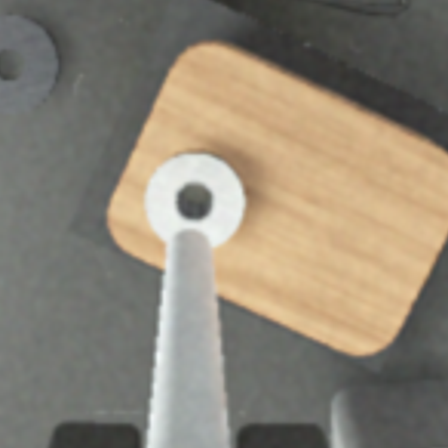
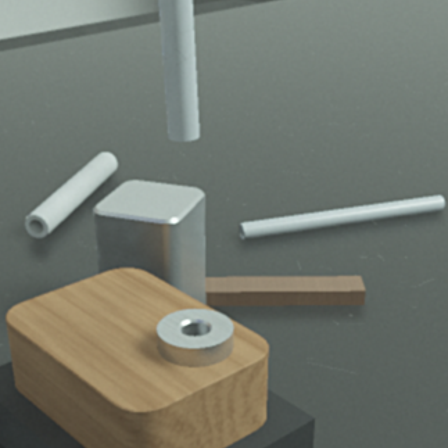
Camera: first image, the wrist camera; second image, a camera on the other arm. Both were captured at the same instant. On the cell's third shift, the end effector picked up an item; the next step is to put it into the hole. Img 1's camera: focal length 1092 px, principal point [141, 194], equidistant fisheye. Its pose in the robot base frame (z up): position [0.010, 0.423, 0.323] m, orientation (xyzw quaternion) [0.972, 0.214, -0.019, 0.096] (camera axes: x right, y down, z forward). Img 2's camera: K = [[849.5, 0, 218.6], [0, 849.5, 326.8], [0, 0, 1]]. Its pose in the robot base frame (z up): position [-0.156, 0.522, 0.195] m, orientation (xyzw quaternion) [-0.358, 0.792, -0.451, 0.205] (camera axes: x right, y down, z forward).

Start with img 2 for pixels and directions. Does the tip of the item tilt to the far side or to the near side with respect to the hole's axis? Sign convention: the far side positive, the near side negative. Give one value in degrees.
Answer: 0
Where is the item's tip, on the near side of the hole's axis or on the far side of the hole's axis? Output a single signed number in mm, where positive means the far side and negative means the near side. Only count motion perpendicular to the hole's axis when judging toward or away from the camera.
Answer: -2
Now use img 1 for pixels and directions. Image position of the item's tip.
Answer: [189, 250]
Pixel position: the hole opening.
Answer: [194, 202]
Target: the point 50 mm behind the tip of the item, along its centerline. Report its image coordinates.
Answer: [189, 324]
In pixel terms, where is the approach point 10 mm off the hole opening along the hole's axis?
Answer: [193, 210]
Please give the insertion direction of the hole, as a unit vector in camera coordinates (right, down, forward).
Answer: [0.08, -0.18, 0.98]
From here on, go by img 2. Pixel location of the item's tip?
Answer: [183, 136]
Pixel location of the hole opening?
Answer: [195, 327]
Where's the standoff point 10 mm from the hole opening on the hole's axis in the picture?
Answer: [194, 300]
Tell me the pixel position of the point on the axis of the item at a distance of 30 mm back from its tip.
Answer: [177, 24]
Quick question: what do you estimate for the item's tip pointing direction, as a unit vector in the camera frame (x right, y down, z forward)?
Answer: [0.04, 0.86, 0.51]
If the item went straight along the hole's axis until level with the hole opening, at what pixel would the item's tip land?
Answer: [188, 331]
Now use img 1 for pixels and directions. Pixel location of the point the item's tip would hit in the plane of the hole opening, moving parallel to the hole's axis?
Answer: [198, 191]
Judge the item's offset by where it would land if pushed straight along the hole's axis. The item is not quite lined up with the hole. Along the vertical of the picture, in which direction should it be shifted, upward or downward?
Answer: Downward
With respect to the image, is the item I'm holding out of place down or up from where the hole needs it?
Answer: up
